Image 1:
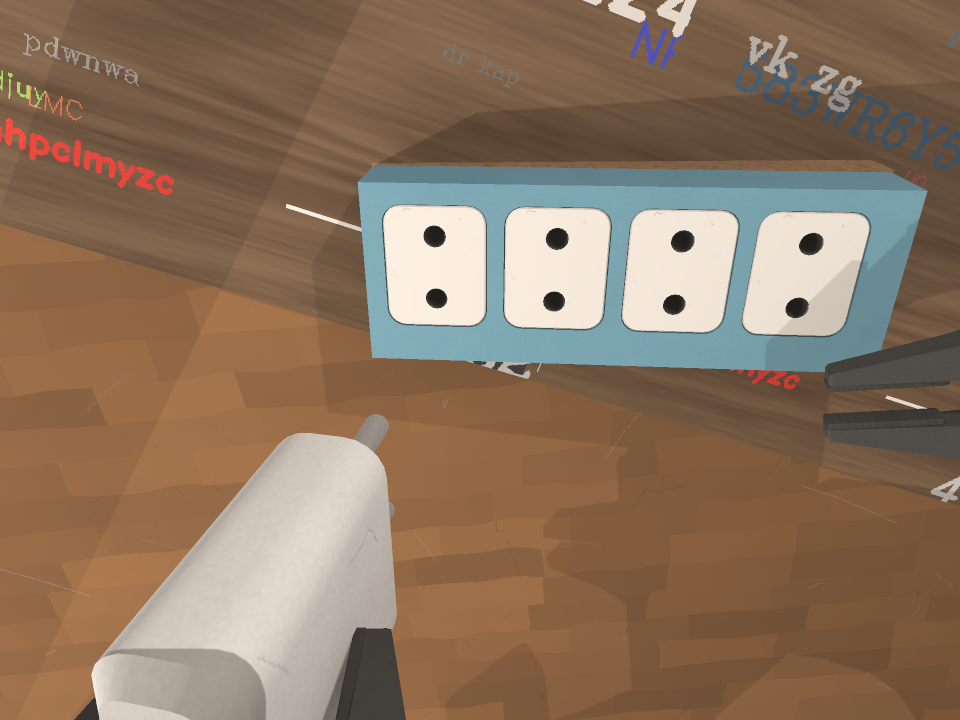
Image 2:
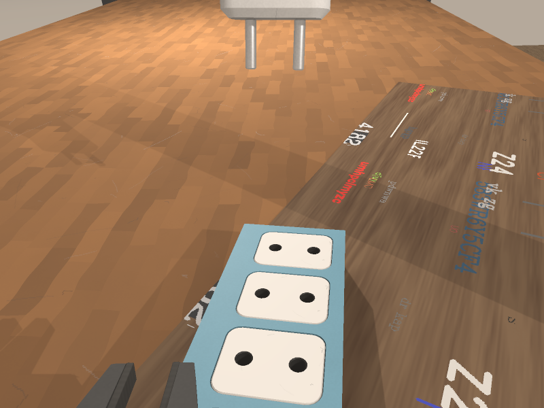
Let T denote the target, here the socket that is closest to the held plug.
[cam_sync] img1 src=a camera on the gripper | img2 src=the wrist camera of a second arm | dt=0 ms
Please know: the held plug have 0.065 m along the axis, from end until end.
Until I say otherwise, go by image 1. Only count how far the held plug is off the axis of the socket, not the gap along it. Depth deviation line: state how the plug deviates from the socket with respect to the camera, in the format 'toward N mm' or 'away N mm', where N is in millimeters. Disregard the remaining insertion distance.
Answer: away 7.6 mm
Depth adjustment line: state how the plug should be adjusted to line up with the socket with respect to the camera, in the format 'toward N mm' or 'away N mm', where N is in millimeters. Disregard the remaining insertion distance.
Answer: toward 7.6 mm
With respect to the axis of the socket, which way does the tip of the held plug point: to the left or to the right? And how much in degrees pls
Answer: 7.5° right
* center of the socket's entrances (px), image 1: (435, 268)
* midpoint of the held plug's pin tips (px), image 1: (381, 465)
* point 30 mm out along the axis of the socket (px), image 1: (420, 309)
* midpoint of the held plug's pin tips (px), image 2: (274, 69)
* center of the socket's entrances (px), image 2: (294, 249)
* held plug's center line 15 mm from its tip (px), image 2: (275, 28)
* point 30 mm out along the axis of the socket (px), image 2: (294, 194)
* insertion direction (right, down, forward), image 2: [0.02, 0.88, 0.47]
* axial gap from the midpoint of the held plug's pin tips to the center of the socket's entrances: 85.1 mm
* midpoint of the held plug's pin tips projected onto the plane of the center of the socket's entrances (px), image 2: (277, 248)
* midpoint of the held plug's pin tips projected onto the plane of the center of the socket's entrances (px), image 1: (438, 294)
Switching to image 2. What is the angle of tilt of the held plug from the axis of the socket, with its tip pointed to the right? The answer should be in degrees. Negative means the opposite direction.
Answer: -1.8
